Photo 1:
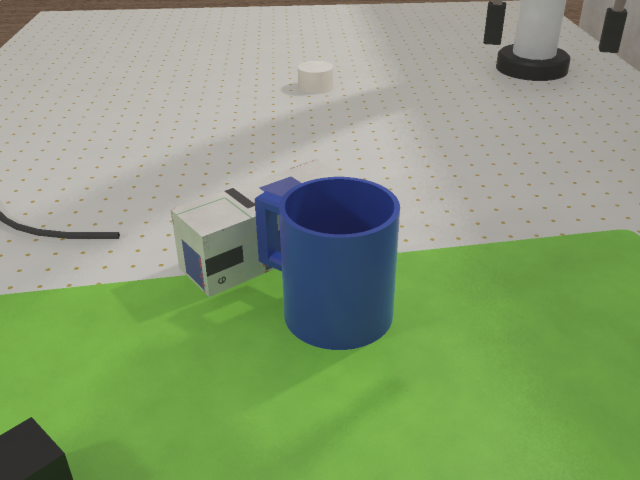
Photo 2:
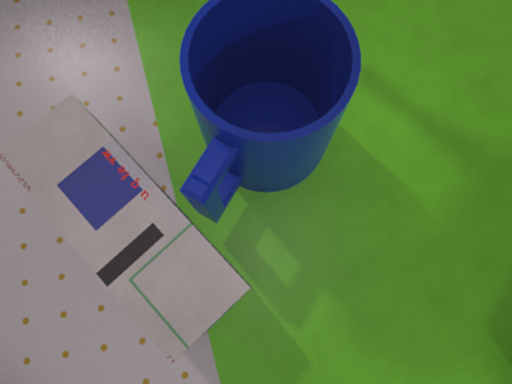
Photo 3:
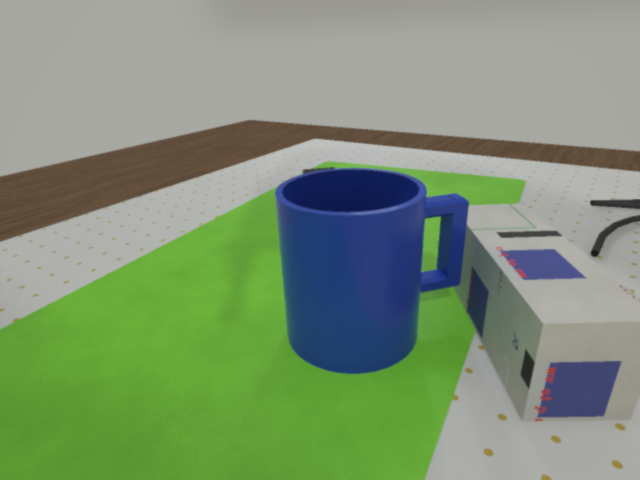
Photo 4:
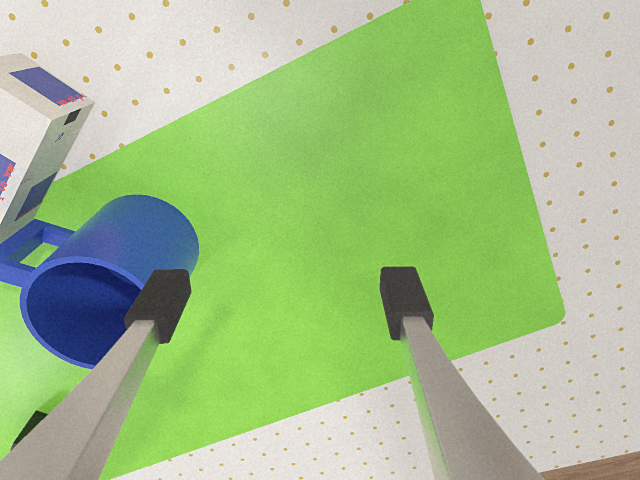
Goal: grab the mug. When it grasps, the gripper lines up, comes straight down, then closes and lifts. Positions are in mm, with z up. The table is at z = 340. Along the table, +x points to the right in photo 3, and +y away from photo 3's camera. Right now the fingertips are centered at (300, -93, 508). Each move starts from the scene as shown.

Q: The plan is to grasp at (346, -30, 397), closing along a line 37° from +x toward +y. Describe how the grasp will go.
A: The fingers miss it, and close on air.

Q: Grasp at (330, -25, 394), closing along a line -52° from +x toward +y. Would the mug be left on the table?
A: Yes.

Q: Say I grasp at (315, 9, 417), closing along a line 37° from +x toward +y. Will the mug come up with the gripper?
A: Yes.

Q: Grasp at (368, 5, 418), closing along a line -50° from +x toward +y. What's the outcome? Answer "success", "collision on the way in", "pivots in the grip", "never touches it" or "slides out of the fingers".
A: success

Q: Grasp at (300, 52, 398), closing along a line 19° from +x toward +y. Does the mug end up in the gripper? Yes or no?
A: No

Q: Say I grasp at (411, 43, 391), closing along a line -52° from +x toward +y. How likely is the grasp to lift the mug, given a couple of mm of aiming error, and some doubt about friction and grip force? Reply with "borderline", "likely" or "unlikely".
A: borderline

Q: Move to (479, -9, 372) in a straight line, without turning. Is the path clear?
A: No

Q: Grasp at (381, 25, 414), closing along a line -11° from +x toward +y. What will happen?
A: It's held firmly, and lifts cleanly.

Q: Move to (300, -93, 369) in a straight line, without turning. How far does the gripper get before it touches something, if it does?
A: All the way

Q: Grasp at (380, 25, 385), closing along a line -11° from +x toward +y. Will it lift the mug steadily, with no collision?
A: No
